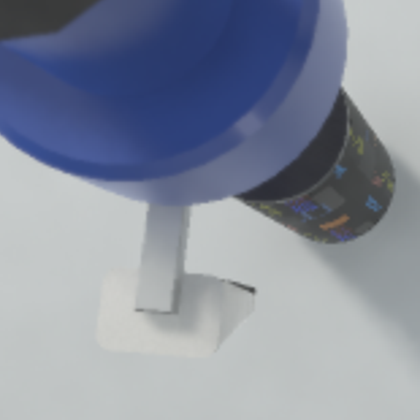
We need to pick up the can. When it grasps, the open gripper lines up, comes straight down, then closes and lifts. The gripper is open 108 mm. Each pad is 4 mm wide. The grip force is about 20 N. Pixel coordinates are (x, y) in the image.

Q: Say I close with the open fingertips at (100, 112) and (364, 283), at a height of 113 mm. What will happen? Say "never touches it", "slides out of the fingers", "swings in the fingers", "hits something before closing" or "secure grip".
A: slides out of the fingers
